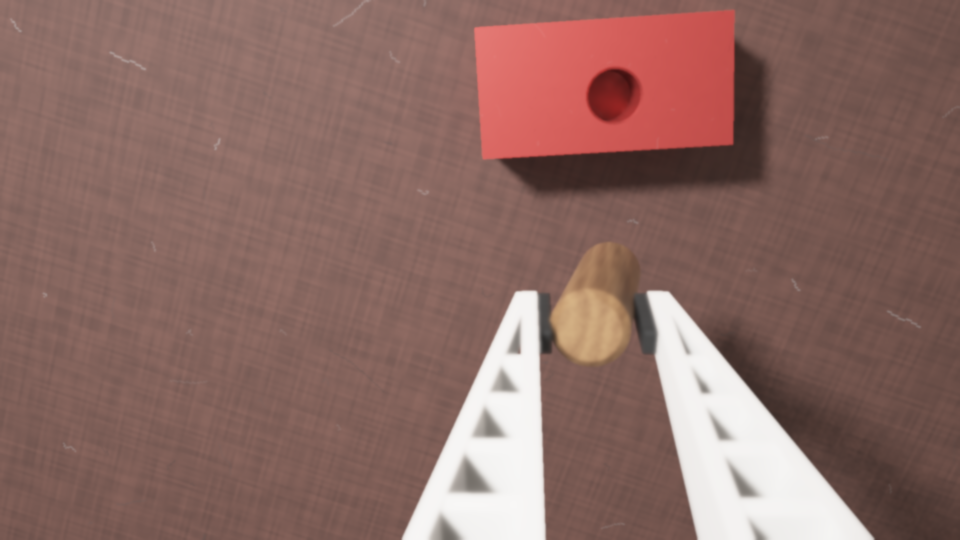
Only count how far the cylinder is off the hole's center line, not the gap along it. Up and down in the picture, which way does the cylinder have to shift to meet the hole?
Up

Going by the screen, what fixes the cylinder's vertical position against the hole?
Bring it higher

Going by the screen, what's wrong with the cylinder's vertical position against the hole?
It's low

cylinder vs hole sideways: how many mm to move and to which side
4.9 mm, right

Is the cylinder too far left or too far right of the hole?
left

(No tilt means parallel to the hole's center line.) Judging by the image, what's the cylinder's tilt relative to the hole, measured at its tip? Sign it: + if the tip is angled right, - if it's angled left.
10°

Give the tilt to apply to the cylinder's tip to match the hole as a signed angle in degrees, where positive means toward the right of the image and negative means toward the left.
-10°

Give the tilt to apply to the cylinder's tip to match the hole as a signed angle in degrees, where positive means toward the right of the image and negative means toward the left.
-10°
